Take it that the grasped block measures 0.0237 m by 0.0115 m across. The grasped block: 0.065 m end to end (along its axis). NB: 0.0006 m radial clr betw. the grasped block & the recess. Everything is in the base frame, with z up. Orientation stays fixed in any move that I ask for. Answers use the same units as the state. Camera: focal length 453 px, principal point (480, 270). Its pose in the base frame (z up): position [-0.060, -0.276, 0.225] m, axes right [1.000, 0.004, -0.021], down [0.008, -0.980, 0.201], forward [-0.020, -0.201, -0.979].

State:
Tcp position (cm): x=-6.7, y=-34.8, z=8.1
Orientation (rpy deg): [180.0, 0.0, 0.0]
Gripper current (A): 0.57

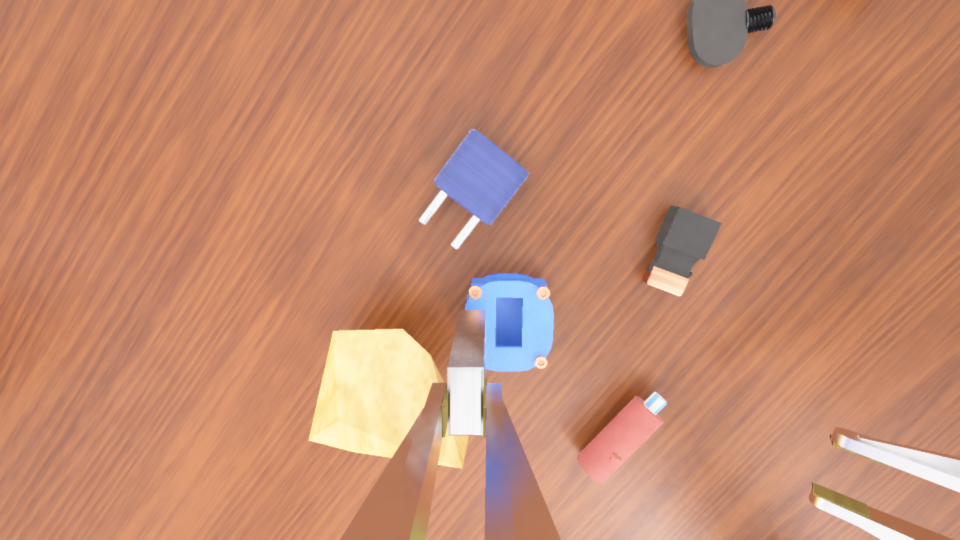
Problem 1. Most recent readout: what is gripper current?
0.57 A
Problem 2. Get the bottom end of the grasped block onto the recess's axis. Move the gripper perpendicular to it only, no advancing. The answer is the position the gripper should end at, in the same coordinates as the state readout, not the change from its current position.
x=-5.0, y=-34.6, z=8.1
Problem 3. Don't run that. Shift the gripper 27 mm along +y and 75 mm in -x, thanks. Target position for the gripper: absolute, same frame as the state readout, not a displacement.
x=-14.2, y=-32.1, z=8.1
